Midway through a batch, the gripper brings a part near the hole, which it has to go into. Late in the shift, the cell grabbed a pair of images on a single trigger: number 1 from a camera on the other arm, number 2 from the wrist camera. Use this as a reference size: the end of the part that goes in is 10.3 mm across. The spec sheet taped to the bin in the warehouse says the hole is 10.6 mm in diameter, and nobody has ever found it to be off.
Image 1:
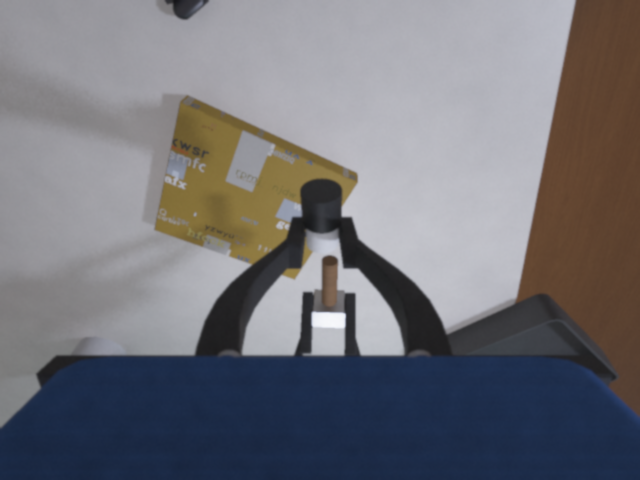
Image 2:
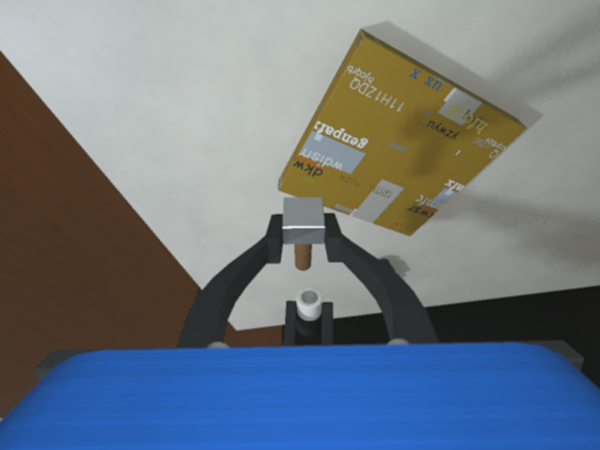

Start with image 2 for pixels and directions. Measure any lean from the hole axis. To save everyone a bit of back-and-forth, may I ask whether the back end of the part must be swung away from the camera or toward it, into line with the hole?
Away
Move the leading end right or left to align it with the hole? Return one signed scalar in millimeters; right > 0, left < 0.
+3.8
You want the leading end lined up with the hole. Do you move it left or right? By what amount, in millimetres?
Right, 3.8 mm
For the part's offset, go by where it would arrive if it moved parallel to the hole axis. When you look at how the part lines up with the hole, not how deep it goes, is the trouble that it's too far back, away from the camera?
Yes
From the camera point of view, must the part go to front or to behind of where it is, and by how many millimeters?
To front, 8.2 mm
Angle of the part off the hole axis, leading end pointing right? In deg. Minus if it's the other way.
-1
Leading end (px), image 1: (329, 260)
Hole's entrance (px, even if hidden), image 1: (322, 242)
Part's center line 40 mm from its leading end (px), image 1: (329, 306)
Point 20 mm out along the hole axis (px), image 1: (323, 267)
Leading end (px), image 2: (303, 263)
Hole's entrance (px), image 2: (309, 296)
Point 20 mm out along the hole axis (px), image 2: (309, 277)
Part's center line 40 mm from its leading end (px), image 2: (303, 222)
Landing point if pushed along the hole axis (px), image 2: (303, 285)
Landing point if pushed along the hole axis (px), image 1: (329, 232)
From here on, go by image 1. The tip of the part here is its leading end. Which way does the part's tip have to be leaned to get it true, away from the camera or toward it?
Toward
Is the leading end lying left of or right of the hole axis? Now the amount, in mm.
Right, 4.1 mm
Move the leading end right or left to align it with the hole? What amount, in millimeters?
Left, 4.1 mm
